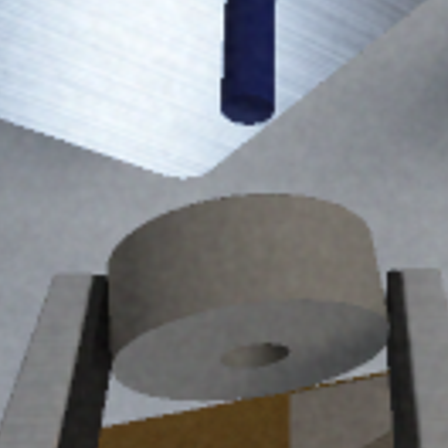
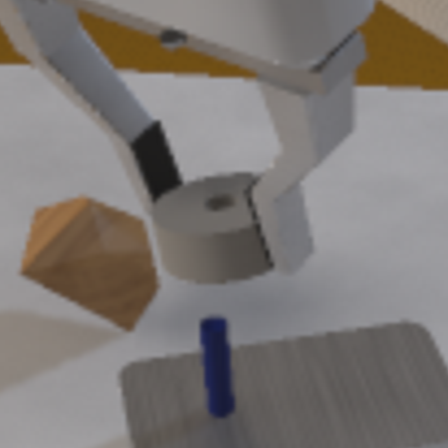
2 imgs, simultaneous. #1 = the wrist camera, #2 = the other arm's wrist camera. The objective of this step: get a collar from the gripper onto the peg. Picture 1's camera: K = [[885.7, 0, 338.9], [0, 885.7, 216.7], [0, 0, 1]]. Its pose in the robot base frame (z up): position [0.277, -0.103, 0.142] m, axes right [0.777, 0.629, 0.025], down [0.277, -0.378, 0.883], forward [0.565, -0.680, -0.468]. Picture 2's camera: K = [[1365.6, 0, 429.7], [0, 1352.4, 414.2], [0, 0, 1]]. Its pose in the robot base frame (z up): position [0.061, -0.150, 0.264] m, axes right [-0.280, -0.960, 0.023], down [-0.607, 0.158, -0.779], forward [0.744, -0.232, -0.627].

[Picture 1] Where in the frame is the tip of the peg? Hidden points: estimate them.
(247, 109)
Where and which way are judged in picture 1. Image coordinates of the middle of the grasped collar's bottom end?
(242, 258)
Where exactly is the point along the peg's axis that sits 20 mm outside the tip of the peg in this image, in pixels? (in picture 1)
(243, 257)
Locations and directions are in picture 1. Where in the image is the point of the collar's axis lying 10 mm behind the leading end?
(252, 336)
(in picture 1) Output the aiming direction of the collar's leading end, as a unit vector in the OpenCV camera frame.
[-0.16, -0.87, 0.46]
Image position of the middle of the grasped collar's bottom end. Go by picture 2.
(230, 251)
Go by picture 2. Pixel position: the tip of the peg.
(213, 324)
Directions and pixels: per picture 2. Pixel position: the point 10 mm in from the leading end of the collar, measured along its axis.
(222, 212)
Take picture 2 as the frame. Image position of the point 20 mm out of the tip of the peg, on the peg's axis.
(206, 251)
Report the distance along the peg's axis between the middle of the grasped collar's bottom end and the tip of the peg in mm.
17 mm
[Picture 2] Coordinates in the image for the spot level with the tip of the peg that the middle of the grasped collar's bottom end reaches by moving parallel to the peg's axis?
(235, 311)
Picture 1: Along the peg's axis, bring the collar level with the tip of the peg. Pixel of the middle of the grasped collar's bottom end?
(246, 140)
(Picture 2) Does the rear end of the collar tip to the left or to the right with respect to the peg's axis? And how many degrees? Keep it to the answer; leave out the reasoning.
Left, 6 deg
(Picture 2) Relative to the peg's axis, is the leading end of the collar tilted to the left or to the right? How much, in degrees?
Right, 6 deg
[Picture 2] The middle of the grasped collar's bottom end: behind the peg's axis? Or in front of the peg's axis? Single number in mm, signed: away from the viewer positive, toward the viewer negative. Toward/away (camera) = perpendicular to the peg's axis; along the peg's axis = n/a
4
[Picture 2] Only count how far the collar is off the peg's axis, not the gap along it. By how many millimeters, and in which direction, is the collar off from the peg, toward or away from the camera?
4 mm away from the camera
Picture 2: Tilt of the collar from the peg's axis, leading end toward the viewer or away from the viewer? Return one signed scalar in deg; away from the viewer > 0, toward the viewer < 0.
-6
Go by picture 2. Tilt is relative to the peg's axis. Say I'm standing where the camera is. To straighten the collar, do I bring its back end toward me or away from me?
Toward
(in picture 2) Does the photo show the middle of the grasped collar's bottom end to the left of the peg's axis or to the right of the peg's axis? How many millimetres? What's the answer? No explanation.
Right, 5 mm
